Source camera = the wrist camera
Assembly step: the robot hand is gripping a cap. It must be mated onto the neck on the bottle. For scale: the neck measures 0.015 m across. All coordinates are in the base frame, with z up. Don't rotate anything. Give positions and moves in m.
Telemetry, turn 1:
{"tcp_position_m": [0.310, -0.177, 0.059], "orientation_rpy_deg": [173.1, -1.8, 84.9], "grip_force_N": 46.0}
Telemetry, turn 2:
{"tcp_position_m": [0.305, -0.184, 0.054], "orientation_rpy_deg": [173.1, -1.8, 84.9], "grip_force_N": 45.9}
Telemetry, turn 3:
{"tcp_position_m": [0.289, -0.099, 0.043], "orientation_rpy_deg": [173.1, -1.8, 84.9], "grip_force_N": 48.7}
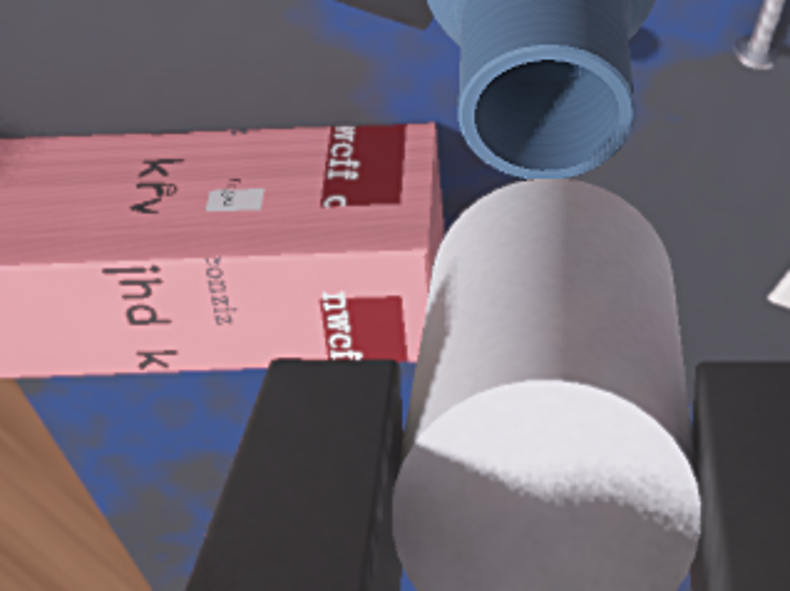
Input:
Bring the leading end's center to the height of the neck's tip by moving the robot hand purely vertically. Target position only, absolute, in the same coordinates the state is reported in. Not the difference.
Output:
[0.289, -0.099, 0.027]
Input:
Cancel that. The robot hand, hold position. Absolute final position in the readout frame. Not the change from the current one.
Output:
[0.289, -0.099, 0.043]
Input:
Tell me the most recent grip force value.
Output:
48.7 N
